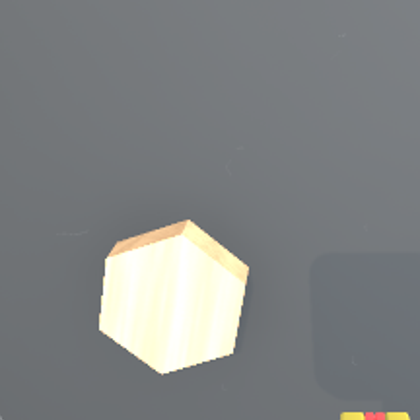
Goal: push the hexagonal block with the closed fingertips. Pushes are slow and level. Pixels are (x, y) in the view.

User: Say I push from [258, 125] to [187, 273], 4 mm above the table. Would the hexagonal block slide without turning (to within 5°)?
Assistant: Yes.
